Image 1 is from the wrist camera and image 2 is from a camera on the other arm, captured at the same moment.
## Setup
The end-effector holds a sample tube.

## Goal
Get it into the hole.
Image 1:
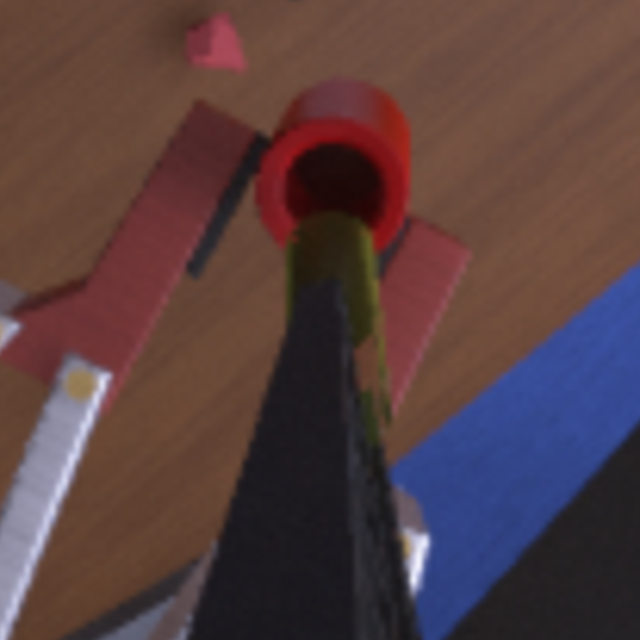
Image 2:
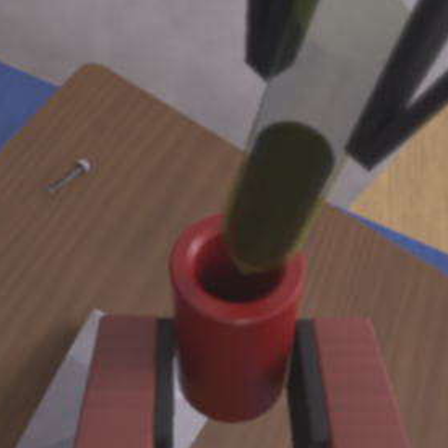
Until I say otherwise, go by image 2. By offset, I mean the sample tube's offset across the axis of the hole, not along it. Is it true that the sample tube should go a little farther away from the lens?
Yes
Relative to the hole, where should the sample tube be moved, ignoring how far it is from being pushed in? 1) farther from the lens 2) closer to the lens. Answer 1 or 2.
1
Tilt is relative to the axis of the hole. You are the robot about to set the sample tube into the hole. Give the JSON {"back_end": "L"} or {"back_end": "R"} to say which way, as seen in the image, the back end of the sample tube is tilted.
{"back_end": "R"}
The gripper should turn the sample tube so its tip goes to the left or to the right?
So the tip goes to the right.
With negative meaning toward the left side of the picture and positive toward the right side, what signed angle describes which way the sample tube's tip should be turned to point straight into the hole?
+9.3°
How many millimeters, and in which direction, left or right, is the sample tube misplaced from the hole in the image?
1.4 mm, right
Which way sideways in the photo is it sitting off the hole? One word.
right
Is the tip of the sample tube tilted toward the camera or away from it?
away
